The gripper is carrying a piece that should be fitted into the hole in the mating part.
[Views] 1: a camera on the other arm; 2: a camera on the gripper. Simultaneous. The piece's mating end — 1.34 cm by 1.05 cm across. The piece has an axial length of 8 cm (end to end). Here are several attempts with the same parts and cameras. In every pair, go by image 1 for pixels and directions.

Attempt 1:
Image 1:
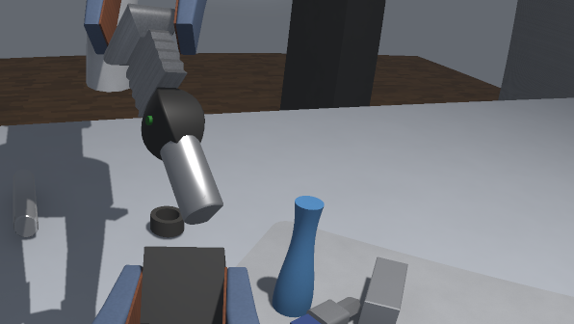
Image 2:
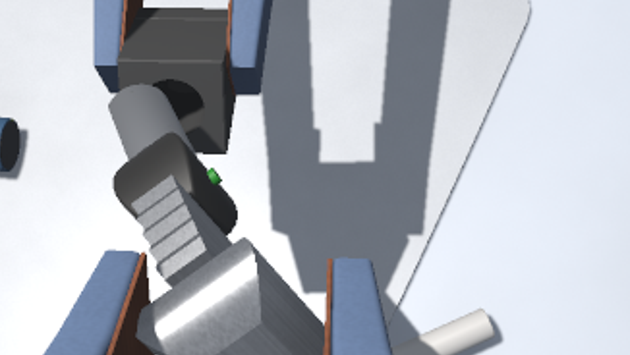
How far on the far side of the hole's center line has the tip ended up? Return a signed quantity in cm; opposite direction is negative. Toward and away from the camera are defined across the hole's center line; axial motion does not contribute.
-0.5
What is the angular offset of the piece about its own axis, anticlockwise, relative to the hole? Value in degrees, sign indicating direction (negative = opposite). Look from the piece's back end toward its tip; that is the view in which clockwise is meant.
31
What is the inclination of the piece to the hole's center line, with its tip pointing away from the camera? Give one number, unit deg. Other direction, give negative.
-3
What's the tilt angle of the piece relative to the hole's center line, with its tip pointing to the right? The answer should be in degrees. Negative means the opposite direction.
20
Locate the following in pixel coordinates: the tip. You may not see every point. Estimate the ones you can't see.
(205,214)

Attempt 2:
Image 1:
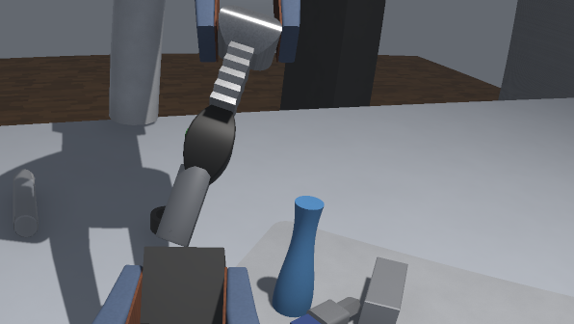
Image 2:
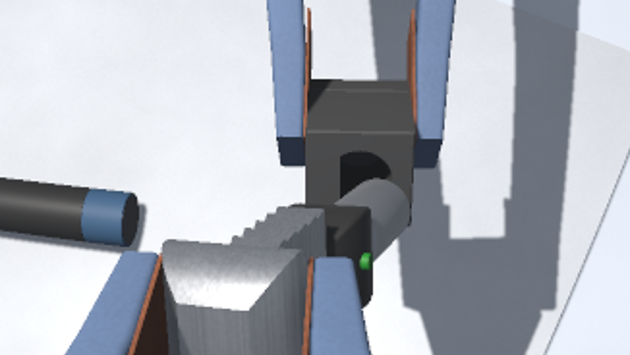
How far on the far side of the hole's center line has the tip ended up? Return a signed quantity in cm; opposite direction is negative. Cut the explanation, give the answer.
0.4
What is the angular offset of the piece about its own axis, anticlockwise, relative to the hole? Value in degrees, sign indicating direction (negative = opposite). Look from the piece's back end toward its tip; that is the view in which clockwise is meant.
5
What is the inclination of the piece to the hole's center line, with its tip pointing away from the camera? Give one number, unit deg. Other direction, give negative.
15
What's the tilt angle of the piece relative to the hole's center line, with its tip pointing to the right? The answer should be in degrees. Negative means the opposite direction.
-17
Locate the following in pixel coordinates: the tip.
(175,243)

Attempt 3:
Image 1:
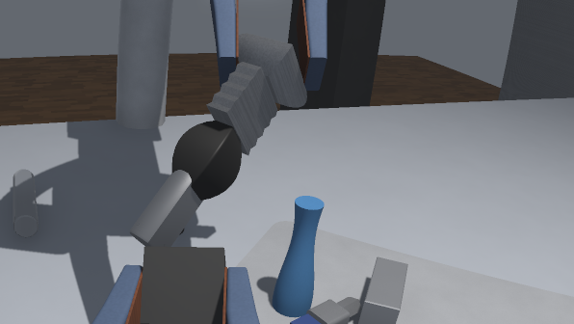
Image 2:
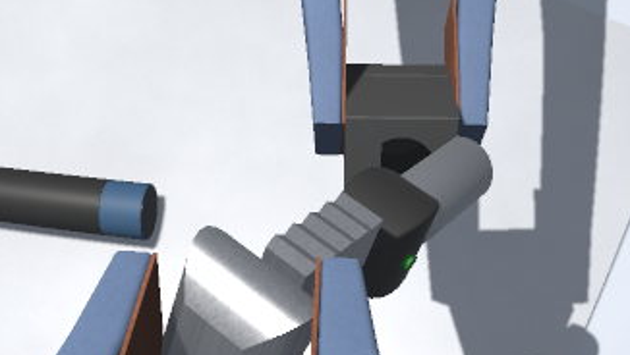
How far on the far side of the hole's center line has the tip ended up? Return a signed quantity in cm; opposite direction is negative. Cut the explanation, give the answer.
0.0
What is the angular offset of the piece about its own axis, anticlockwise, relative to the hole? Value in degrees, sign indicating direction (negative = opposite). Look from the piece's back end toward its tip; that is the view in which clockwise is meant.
-20
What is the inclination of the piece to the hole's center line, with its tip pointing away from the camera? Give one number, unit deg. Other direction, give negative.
7
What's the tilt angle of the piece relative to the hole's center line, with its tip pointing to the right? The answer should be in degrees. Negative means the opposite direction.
-32
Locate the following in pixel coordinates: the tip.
(146,244)

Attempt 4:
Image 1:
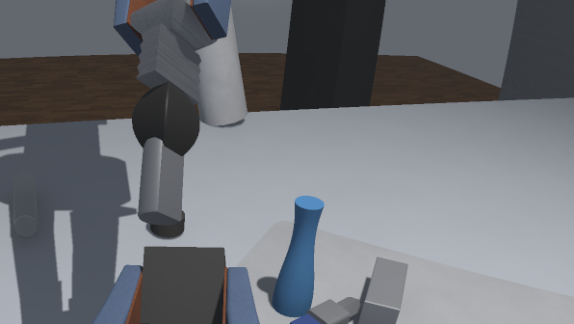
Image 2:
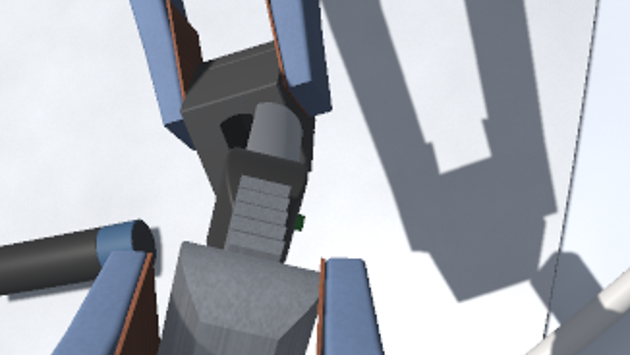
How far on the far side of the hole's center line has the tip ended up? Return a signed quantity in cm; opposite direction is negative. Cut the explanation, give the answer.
-0.4
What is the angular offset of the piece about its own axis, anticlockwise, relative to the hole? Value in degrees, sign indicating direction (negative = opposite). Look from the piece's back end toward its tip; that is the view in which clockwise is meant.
-32
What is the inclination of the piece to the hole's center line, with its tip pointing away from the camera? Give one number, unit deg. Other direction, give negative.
0
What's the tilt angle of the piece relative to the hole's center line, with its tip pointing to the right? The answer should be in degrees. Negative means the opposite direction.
0
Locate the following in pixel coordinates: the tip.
(159,218)

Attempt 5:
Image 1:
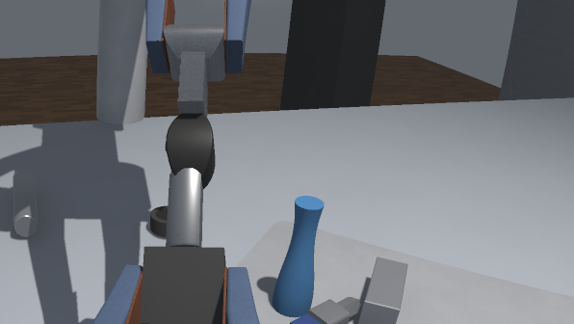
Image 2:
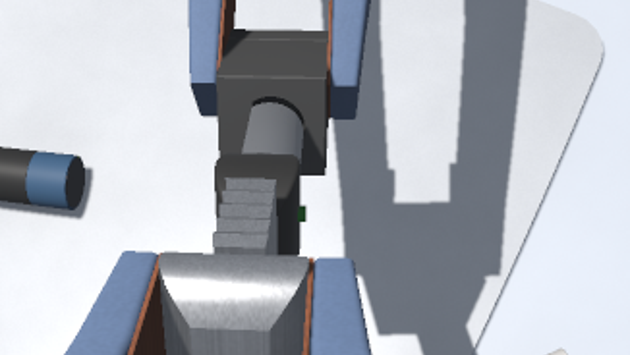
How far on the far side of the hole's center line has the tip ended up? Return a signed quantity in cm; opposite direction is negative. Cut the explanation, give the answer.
0.0
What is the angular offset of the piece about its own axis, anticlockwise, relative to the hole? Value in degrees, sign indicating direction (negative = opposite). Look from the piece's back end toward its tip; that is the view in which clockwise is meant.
0
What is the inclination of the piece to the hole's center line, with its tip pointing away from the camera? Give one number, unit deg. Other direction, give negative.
0
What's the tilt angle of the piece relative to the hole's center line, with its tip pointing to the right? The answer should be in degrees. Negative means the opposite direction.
0
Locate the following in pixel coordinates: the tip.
(187,250)

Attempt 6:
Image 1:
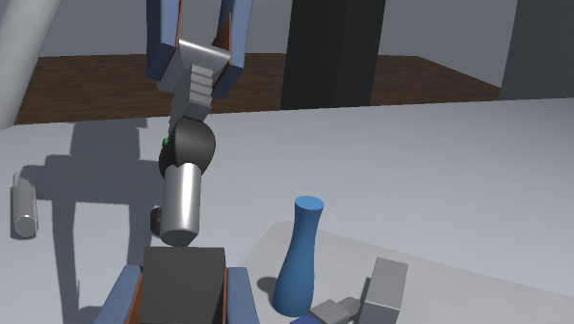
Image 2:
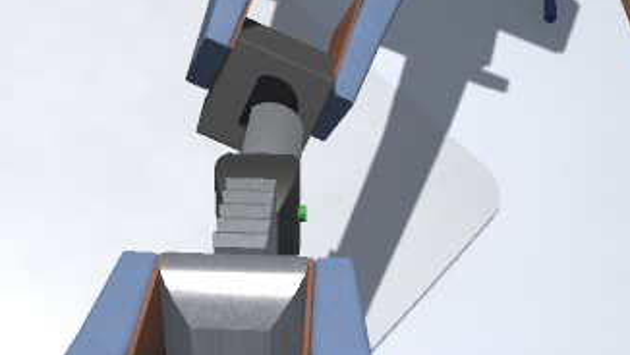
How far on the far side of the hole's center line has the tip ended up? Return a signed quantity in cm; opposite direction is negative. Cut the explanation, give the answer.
0.3
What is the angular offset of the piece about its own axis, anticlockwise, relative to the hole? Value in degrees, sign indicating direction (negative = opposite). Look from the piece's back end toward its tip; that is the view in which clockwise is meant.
25
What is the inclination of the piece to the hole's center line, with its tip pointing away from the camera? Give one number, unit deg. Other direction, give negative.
-10
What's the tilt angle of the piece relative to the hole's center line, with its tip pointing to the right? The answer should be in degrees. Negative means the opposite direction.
-1
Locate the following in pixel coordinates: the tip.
(181,239)
